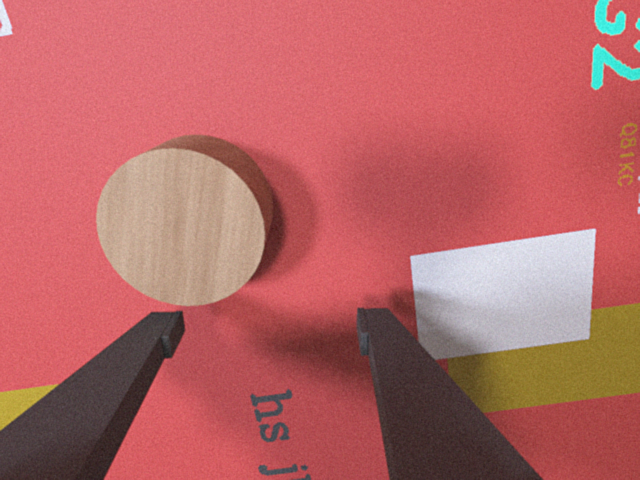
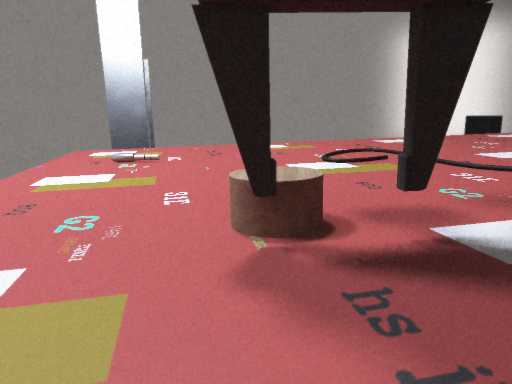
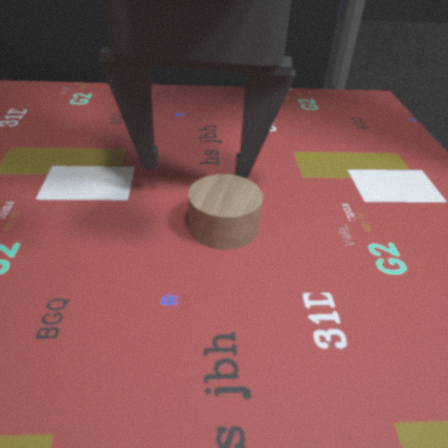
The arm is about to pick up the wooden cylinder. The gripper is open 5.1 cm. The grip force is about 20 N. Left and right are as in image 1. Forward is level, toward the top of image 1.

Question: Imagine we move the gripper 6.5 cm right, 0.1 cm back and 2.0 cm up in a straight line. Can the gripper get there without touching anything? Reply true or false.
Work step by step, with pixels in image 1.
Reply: Path of the gripper's tip: (270, 318) to (513, 361)
Height above the table: 2.1 cm to 4.0 cm
Nothing is in the way.
Answer: true
